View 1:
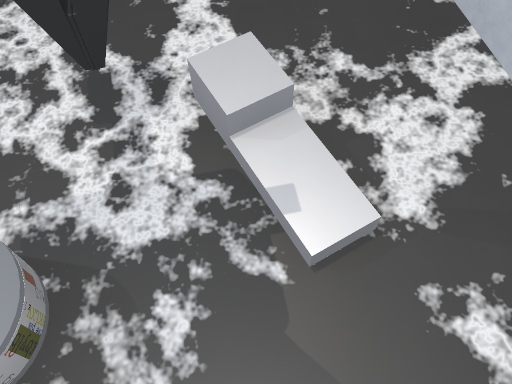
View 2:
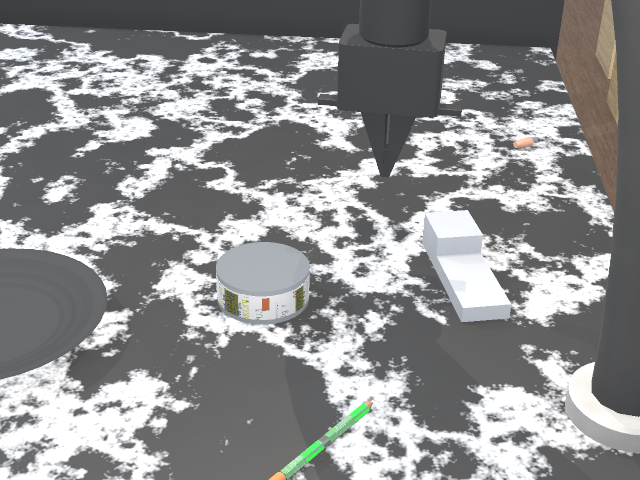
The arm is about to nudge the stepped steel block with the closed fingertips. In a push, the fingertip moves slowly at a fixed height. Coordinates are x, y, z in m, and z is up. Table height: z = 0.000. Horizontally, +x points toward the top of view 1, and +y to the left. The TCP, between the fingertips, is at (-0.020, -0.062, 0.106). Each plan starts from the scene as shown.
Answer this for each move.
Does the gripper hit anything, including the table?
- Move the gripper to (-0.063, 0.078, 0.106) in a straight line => No
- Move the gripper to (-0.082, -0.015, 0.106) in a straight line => No
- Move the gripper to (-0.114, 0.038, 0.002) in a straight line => Yes
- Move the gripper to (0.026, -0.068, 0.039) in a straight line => No
